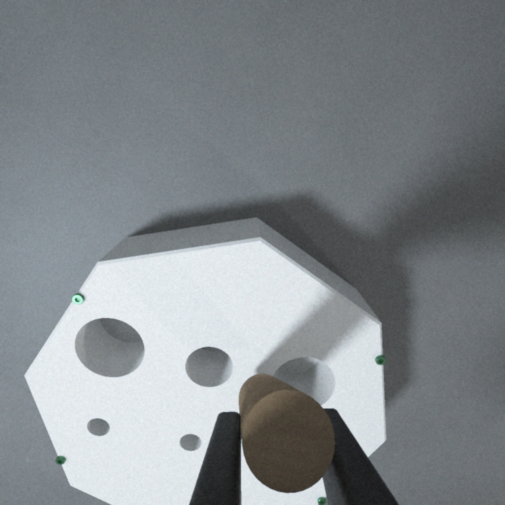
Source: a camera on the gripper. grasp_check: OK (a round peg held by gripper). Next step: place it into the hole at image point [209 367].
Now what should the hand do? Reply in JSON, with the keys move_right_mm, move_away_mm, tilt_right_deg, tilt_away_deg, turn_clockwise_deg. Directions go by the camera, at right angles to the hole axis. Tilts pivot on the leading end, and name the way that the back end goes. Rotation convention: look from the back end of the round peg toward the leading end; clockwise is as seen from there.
{"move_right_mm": -26.2, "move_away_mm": -8.1, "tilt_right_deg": 0, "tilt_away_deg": 34, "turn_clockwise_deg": 0}

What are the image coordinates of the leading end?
(262, 398)

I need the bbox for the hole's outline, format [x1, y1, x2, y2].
[185, 346, 233, 387]

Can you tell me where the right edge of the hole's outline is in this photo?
(233, 367)

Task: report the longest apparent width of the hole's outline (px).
48 px

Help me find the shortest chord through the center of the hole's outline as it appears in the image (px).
40 px

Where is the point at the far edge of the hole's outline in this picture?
(209, 387)

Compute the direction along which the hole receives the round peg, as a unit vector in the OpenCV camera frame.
[-0.03, -0.31, 0.95]

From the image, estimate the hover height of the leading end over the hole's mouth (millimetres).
13 mm

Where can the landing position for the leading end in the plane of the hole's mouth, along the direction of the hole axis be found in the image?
(260, 381)

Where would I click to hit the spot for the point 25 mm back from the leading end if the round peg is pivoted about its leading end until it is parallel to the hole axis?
(265, 441)

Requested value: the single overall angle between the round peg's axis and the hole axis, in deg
34.3 degrees
